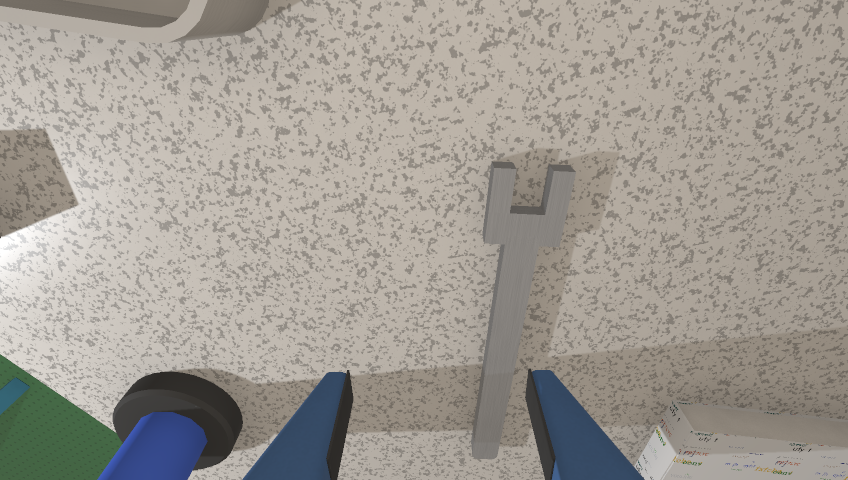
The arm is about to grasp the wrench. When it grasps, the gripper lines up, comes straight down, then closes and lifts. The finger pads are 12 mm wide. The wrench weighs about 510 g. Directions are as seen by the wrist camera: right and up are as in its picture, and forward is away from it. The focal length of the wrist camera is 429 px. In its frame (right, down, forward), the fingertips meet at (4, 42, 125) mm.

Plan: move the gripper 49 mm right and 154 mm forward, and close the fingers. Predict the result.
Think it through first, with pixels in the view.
Open fingertips: (466, 305) and (545, 304)
Their height above the table: 6 mm
Way in: clear.
The fingers overlap it by 5 mm from their tips.
Width at the pads: 20 mm
Once gripped, the pads press on it head-on.
Weight: about 510 g
Center of mass: (505, 323), 16 mm horizontally from the middle of where it's gripped
The pads can hold that.
Answer: It's held firmly, and lifts cleanly.
